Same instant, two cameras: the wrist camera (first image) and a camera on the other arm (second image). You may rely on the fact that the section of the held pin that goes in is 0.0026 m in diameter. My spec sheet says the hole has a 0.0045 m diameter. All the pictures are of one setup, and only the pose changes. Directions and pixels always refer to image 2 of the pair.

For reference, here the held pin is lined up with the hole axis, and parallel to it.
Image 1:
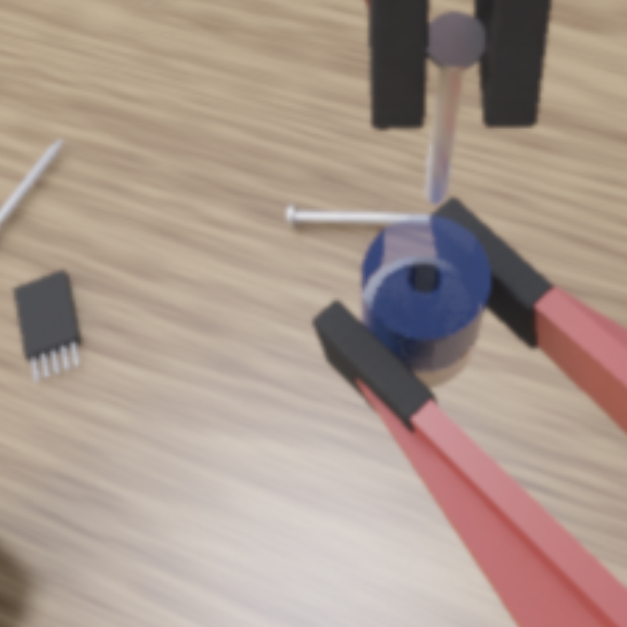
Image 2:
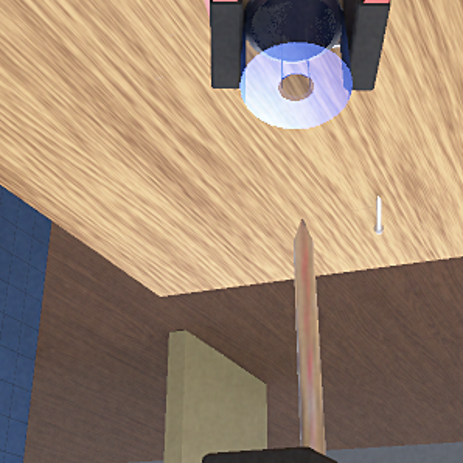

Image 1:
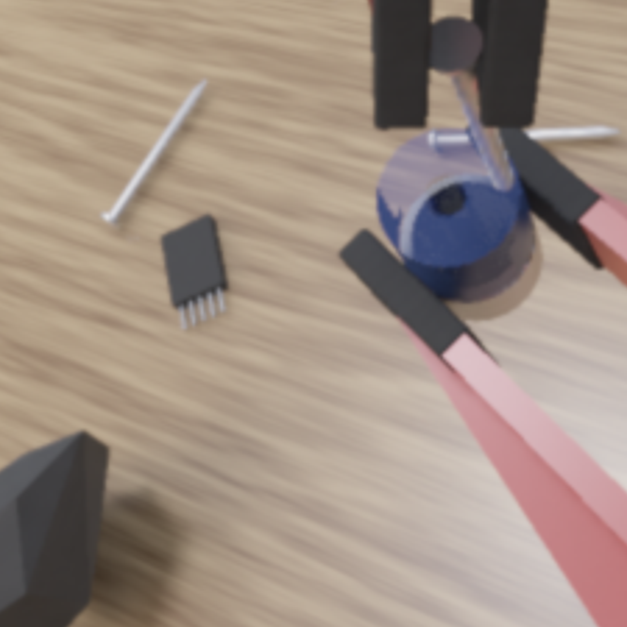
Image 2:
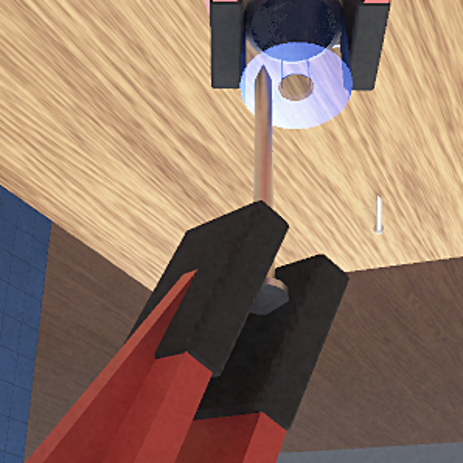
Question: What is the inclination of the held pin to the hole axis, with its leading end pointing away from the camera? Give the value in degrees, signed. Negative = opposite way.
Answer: 0
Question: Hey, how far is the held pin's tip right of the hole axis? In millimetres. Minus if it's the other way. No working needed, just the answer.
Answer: -5
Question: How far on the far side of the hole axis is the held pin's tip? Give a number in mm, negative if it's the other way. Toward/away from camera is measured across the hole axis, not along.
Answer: -5
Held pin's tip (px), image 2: (263, 65)
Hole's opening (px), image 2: (296, 87)
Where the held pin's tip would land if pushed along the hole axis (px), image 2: (263, 61)
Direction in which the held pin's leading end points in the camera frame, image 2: [0.04, -0.65, 0.76]
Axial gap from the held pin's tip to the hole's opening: 1 mm

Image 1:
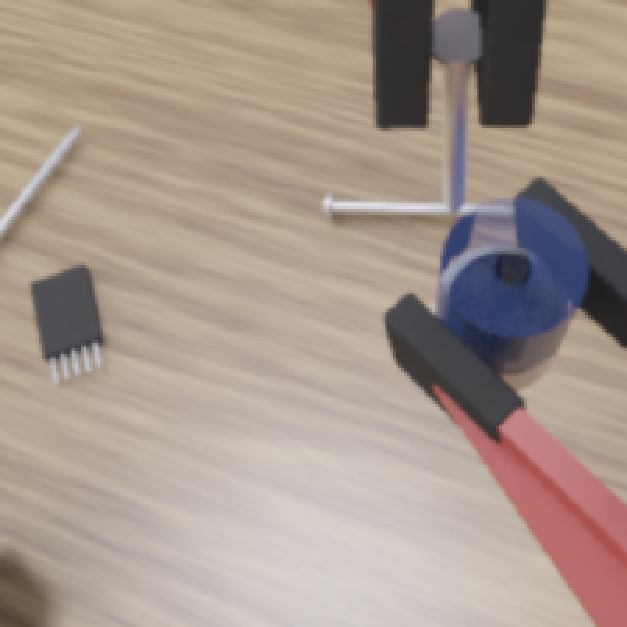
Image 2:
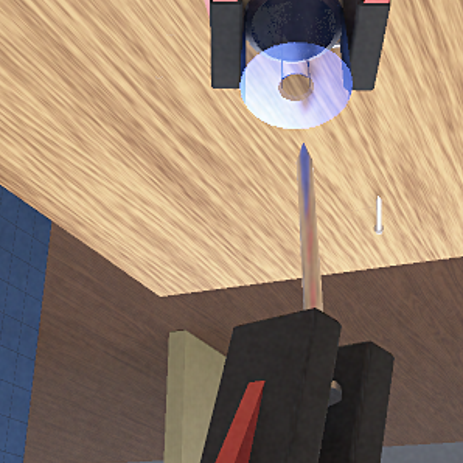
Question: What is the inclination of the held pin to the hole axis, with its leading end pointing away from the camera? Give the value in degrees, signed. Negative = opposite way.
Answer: -3
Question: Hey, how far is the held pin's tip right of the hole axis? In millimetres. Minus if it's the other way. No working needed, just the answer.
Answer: 1
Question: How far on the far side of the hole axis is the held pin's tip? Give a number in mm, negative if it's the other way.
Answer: 9
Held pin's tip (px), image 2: (303, 143)
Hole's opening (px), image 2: (296, 87)
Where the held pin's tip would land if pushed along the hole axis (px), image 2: (302, 129)
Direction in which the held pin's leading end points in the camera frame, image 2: [0.03, -0.69, 0.72]
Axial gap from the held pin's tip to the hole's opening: 3 mm

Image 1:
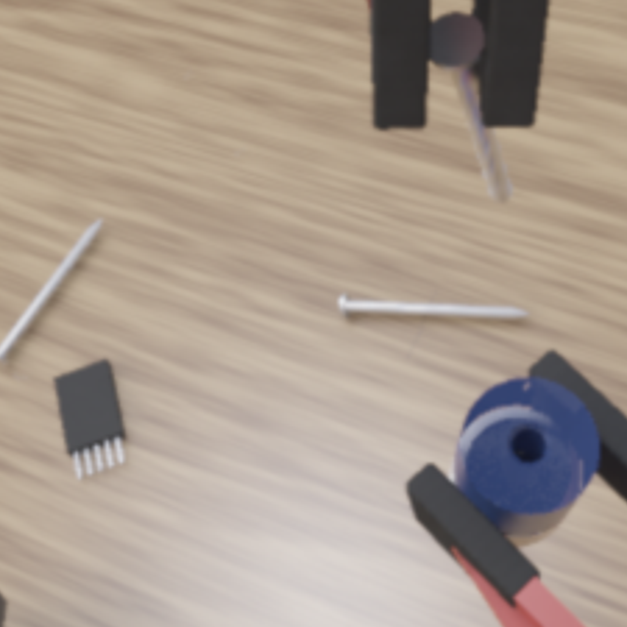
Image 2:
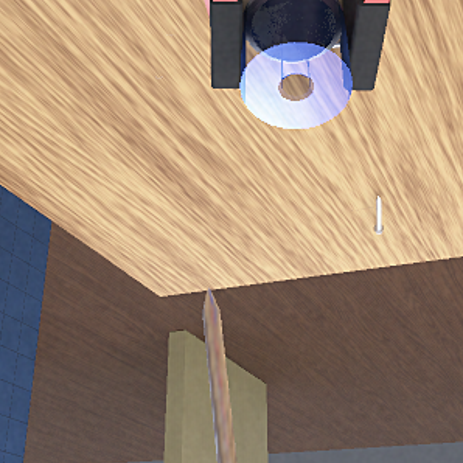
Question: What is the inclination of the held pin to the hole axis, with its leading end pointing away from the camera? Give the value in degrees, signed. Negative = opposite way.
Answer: -8
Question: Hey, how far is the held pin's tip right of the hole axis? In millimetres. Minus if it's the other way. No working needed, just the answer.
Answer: -13
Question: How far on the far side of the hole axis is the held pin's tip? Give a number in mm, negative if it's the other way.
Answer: 20
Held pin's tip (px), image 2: (208, 288)
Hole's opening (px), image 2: (296, 87)
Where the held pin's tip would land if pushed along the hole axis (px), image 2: (214, 176)
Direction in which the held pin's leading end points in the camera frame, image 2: [-0.10, -0.74, 0.66]
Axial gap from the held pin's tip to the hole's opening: 24 mm
